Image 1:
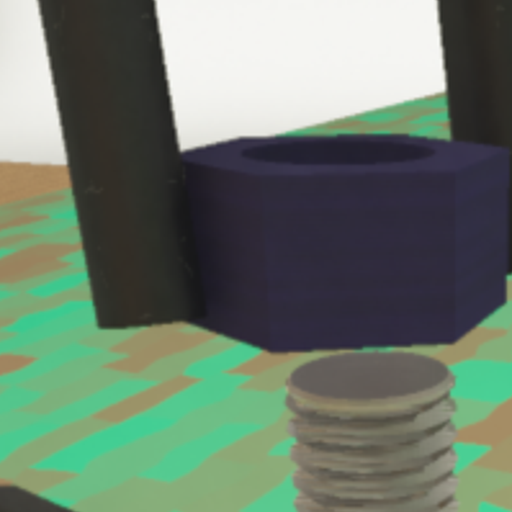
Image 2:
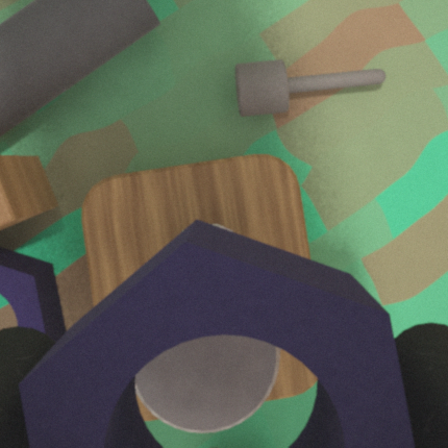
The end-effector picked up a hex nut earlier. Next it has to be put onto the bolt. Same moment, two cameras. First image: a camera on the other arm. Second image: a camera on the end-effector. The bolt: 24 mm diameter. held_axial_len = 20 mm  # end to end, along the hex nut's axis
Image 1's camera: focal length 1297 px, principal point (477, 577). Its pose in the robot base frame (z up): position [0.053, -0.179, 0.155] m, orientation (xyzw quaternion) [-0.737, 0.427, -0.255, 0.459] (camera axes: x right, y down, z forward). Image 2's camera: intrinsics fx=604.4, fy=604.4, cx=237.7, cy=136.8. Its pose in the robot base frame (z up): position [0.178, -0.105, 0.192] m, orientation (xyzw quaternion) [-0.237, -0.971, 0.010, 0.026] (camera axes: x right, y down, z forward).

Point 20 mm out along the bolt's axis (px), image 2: (202, 413)
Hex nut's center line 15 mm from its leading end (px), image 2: (225, 432)
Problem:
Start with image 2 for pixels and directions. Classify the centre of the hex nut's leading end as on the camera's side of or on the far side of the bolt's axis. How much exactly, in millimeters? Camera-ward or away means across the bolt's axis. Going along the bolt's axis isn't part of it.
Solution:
0 mm
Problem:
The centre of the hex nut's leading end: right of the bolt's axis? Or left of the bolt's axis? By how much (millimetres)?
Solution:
Right, 3 mm
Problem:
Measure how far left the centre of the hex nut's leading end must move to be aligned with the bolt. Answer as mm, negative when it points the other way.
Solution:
3
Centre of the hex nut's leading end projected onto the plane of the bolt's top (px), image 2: (224, 358)
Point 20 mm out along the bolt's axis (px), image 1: (361, 225)
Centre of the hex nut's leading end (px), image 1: (344, 312)
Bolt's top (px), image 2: (204, 357)
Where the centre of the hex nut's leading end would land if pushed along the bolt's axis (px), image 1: (348, 377)
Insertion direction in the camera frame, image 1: [0.02, 0.89, 0.45]
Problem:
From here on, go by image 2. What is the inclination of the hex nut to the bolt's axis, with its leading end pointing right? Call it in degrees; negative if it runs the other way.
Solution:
2
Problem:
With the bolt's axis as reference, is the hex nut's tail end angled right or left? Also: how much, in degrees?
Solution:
Left, 2°
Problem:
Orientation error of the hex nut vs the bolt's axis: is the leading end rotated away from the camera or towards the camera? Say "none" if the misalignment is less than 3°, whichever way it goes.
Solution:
none
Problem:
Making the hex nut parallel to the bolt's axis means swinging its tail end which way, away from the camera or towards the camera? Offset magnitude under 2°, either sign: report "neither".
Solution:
neither
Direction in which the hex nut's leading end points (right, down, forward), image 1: [-0.01, 0.91, 0.42]
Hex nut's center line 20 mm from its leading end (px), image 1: (338, 155)
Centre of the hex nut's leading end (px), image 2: (226, 380)
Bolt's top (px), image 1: (369, 373)
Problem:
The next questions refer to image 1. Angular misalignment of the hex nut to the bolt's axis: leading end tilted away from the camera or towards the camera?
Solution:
Towards
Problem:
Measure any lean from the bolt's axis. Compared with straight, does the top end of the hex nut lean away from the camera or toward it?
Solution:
away
